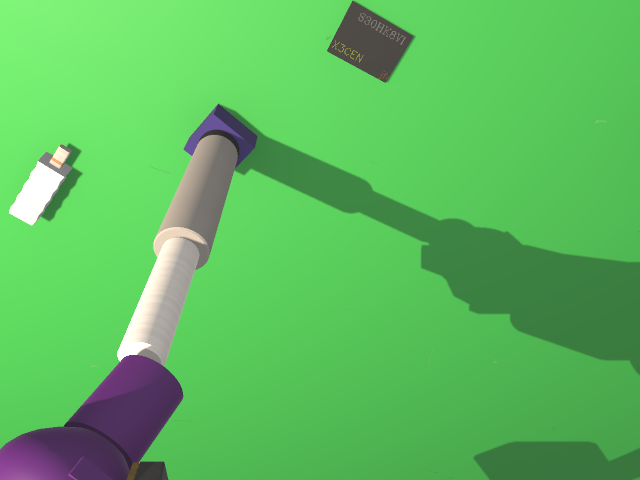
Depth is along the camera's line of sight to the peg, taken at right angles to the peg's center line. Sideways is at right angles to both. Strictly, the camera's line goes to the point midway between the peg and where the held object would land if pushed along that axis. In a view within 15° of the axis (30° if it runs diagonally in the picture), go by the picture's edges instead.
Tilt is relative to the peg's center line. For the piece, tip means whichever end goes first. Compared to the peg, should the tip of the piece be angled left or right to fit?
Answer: Left.
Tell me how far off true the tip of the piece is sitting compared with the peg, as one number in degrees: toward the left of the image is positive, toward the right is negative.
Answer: -18°
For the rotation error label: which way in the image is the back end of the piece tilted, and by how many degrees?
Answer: Left, 18°
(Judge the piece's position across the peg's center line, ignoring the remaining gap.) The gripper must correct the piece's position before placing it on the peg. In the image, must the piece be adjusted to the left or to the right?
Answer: To the left
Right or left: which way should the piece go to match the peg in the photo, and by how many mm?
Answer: Left, 4.6 mm
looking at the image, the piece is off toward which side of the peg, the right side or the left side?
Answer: the right side
